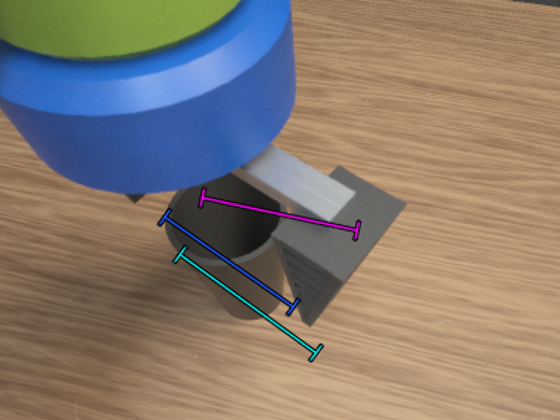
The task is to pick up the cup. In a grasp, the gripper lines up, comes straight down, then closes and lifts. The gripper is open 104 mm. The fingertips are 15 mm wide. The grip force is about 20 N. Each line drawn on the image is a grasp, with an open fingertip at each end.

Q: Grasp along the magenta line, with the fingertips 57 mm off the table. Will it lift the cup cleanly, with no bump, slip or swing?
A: No
